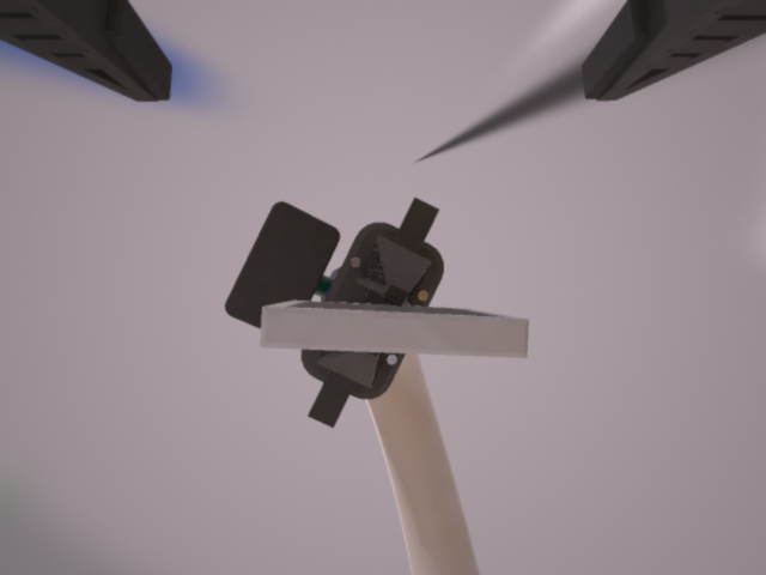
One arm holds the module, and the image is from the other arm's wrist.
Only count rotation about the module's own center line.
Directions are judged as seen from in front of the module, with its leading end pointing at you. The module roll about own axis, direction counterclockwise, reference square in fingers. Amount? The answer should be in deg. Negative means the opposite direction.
23
